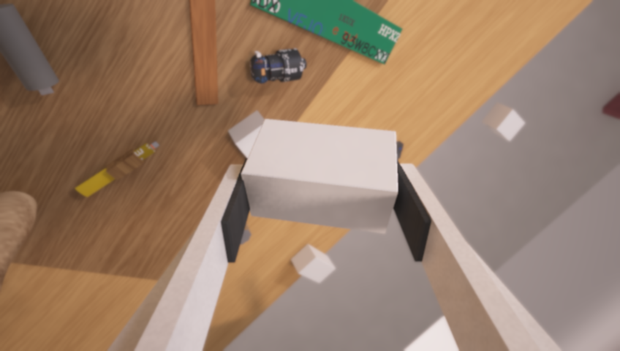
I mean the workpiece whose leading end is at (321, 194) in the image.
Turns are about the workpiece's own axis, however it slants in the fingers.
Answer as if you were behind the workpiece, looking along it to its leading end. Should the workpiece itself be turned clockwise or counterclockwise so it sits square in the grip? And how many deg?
counterclockwise, 10 degrees
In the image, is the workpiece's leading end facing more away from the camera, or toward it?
away
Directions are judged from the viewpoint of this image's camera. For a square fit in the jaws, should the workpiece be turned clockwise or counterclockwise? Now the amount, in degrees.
counterclockwise, 10 degrees
